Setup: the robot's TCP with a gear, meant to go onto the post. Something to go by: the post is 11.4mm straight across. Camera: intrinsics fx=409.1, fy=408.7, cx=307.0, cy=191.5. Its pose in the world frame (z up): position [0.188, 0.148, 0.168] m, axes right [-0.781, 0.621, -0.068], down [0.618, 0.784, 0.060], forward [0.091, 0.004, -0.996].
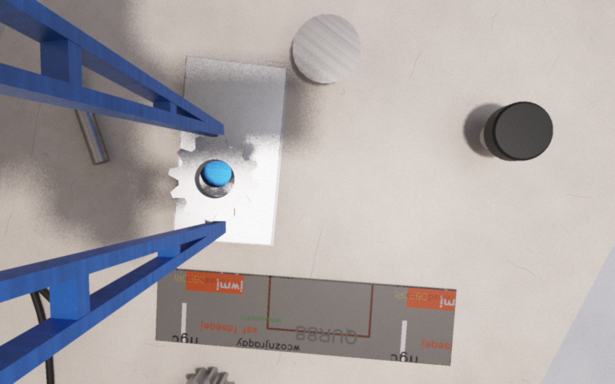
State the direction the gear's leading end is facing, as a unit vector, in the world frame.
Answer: [0.19, -0.12, -0.98]
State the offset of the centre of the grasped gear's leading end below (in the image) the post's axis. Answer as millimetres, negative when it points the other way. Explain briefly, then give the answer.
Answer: Leading end at [217, 178], post at [215, 172]
Gap along the axis ≈ 18.4 mm
Pushed straight on, it lands at [222, 176]
Its miss has a component of 4.3 px toward the bottom of the picture
Scale that way ≈ 2.7 px/mm
Offset = 4.3 / 2.7 = 1.6 mm
So: 1.6
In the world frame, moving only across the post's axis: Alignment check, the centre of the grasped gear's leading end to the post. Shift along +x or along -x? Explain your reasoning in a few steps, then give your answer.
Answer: Move right ≈ -2.4 mm, along [-0.77, 0.61, -0.19]
Move toward the bottom of the picture ≈ -1.6 mm, along [0.62, 0.78, -0.02]
x: -2.4 × -0.77 + -1.6 × 0.62 = 0.9 mm
So: +x
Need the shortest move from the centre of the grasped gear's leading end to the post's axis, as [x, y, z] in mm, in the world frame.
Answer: [0.8, -2.7, 0.5]
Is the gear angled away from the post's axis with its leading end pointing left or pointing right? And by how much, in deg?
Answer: 2 degrees left
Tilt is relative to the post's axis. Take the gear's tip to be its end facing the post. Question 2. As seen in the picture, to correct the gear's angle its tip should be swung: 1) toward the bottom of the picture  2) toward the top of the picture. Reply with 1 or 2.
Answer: 2
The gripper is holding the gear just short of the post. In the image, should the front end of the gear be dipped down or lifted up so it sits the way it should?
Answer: up
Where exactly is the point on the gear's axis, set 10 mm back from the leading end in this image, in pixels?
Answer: [215, 178]
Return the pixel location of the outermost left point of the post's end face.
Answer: [200, 172]
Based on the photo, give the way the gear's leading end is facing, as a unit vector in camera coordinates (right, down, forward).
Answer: [-0.15, -0.03, 0.99]
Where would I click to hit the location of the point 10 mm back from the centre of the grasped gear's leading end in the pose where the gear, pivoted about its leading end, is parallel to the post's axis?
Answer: [214, 180]
